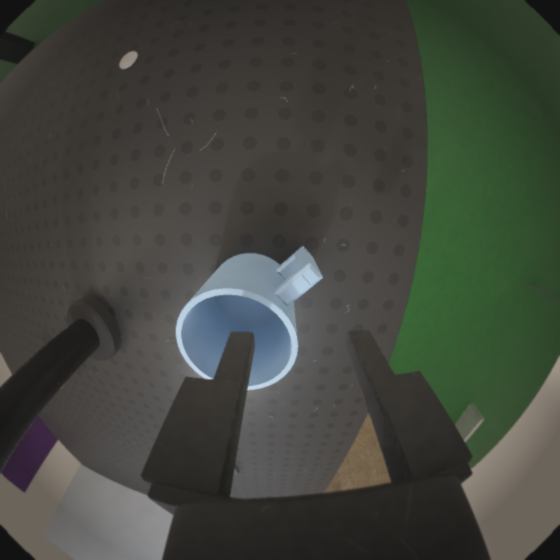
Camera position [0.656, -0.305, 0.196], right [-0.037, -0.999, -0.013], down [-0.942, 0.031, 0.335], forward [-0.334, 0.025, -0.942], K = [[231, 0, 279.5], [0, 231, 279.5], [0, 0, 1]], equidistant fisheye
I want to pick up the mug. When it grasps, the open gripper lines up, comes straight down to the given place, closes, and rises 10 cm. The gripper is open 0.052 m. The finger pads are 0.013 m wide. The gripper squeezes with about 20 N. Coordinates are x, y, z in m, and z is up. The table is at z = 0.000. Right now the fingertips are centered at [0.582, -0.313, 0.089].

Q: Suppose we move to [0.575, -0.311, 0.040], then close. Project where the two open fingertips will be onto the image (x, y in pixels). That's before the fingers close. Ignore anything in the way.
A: [259, 312] and [327, 311]

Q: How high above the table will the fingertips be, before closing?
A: 0.040 m

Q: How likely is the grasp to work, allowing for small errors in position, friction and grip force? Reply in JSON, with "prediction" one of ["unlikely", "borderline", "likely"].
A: {"prediction": "likely"}
